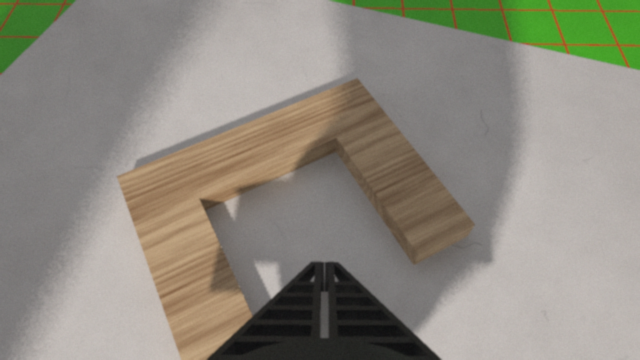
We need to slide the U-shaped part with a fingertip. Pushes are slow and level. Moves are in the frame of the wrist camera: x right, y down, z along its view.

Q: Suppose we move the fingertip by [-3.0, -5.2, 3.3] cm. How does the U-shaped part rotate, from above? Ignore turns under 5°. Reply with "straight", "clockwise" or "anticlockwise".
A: straight
